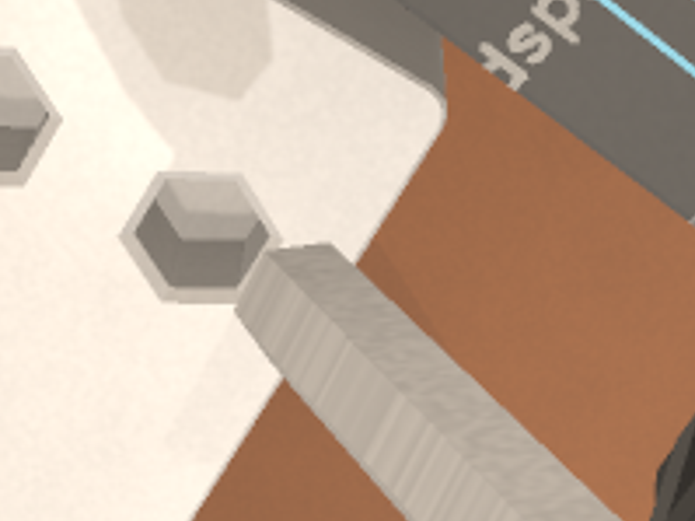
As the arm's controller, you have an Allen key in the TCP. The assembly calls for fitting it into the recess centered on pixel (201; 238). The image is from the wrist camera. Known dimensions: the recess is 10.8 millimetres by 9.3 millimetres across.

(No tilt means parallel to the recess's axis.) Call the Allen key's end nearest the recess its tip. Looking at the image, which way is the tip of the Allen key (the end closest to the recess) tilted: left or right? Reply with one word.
left
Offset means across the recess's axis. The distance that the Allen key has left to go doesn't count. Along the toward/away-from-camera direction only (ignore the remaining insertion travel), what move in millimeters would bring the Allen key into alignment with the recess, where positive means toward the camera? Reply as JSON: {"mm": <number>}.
{"mm": -2.9}
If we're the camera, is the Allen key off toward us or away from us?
toward us
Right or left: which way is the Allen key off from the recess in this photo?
It's off to the right.
